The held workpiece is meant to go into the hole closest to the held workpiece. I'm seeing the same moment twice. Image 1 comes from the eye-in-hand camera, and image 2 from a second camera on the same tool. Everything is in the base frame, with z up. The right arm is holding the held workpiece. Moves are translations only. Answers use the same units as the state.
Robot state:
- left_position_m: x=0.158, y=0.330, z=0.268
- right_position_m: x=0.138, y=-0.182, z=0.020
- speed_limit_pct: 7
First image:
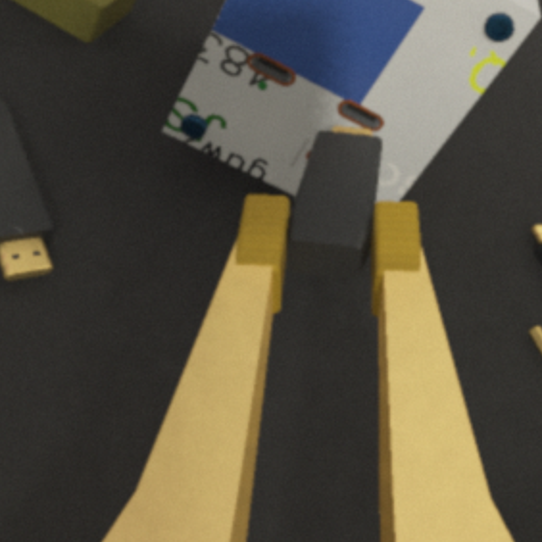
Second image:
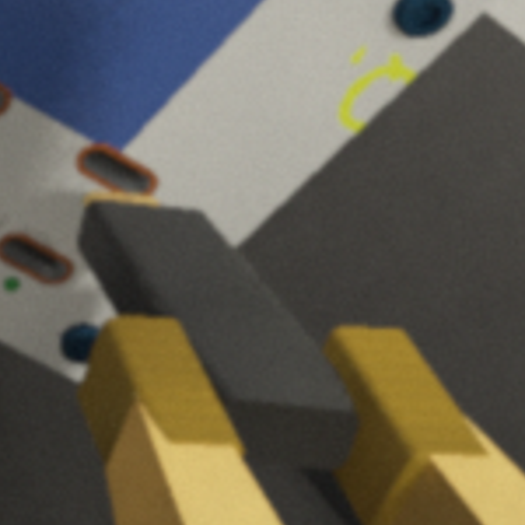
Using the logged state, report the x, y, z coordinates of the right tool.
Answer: x=0.138, y=-0.182, z=0.020

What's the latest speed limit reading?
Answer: 7%
